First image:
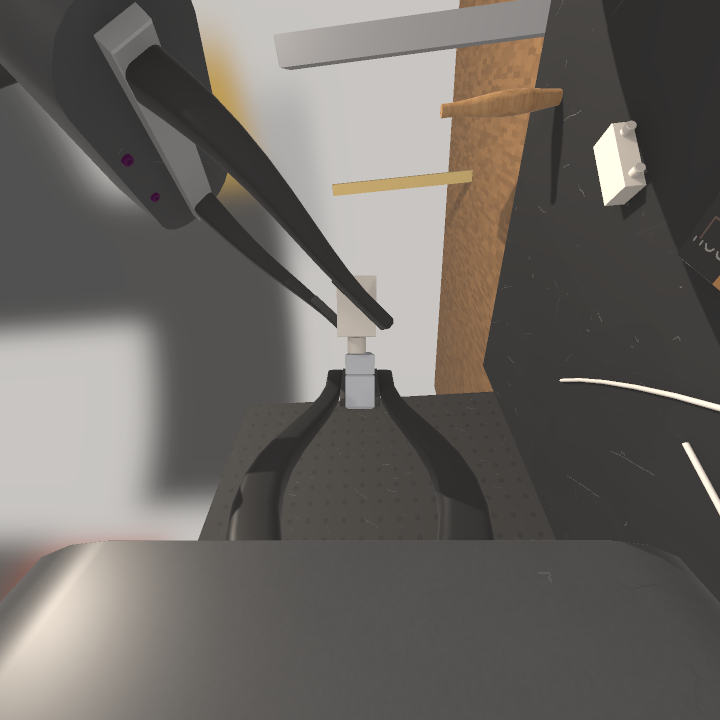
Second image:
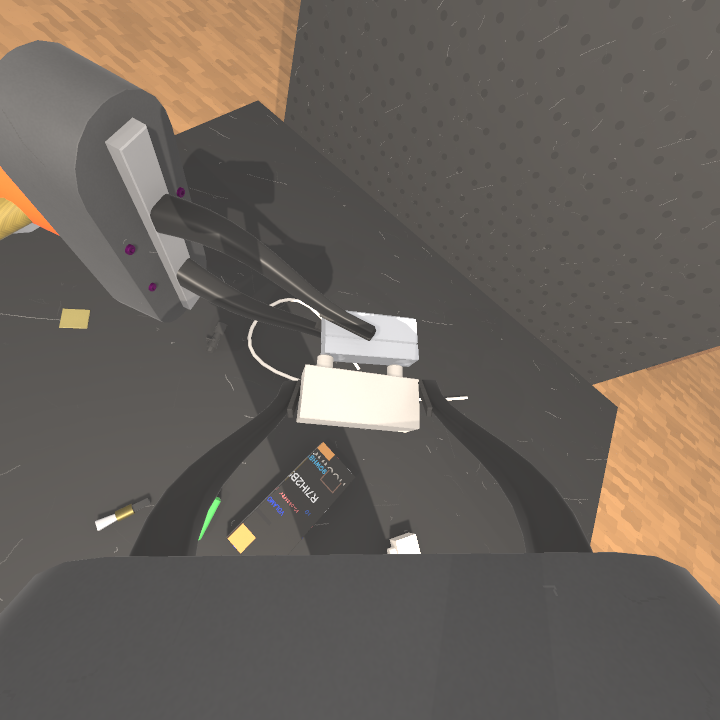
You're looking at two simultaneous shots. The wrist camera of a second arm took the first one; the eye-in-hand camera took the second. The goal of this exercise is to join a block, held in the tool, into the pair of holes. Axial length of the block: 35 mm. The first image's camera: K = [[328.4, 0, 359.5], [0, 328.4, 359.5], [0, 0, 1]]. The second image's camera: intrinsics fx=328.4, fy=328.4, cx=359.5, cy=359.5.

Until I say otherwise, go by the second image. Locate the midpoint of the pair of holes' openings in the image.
[370, 360]

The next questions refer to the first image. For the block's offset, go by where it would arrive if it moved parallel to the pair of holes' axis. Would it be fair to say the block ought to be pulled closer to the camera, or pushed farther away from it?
pushed

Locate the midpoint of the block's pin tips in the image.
[356, 349]

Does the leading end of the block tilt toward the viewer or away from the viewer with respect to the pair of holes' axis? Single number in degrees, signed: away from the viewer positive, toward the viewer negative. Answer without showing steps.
4.1

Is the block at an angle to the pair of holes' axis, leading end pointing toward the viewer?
no

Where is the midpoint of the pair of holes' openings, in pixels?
[359, 353]

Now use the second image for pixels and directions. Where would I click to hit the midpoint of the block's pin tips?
[361, 361]

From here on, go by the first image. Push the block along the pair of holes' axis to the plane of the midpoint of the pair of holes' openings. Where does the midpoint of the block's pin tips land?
[356, 353]

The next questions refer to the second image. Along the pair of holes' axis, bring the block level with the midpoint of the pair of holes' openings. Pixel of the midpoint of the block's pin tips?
[361, 358]

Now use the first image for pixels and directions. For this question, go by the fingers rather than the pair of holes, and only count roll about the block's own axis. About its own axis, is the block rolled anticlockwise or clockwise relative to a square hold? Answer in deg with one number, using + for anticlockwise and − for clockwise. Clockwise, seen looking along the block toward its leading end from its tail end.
-15.6

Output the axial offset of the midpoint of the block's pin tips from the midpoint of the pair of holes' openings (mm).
1.8

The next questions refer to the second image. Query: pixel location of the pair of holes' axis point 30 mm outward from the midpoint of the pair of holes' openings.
[371, 413]

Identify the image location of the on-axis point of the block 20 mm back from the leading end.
[359, 397]

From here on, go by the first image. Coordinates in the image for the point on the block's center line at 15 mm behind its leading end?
[356, 321]
